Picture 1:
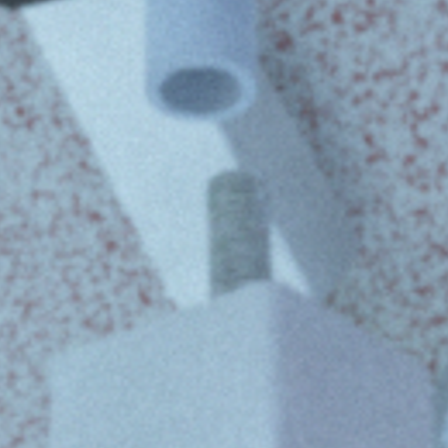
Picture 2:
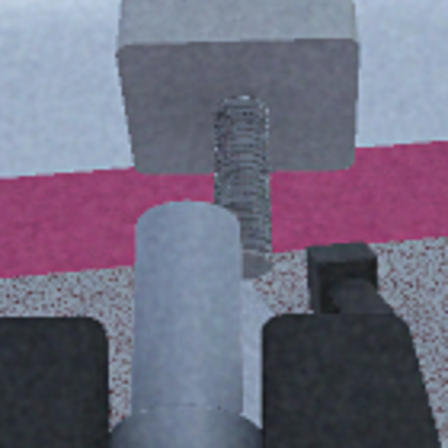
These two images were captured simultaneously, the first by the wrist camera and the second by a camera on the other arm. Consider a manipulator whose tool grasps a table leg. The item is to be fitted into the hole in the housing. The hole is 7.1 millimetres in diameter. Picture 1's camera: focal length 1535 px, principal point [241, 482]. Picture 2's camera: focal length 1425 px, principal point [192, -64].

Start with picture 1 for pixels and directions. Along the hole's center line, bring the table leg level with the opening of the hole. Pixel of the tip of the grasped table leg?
[238, 164]
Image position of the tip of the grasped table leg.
[238, 183]
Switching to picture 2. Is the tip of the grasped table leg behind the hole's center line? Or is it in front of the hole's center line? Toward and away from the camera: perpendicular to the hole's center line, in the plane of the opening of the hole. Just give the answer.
Behind
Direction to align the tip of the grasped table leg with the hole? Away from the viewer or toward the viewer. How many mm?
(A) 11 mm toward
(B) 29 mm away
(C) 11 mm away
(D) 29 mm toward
A
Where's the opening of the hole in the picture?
[188, 227]
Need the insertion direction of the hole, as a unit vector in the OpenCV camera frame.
[-0.01, 0.75, -0.66]
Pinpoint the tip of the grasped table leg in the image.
[243, 266]
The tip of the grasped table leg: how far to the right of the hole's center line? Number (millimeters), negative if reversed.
5
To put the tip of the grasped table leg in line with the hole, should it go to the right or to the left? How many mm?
5 mm left
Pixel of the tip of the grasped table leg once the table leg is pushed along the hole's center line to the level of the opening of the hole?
[244, 284]
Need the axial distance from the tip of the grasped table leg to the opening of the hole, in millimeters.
2
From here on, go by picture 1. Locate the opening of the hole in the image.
[201, 91]
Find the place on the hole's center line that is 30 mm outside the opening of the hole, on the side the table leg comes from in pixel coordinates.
[206, 420]
